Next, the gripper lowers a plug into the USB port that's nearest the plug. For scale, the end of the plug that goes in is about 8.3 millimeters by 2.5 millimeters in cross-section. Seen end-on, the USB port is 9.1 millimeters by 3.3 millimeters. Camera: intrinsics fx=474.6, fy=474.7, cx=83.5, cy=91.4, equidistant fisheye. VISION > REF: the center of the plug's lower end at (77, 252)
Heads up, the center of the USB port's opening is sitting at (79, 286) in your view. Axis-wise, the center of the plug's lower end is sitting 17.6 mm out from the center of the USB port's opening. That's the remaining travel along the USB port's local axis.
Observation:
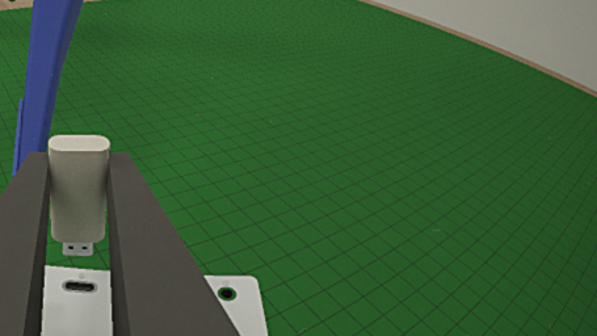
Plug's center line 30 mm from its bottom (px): (78, 164)
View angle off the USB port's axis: 43°
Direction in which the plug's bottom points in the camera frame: [-0.02, 0.90, 0.44]
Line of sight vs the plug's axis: 44°
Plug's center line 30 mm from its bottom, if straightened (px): (75, 160)
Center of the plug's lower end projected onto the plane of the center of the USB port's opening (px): (78, 295)
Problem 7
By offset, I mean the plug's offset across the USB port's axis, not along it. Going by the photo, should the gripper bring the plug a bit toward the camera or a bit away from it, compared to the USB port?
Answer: A bit away from the camera, 4 mm.
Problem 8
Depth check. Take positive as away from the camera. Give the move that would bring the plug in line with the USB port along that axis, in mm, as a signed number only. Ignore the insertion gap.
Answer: +4
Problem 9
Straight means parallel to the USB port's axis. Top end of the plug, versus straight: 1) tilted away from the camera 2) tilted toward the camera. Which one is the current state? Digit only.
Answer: 2
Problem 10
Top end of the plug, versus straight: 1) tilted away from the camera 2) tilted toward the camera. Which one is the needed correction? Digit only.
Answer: 1
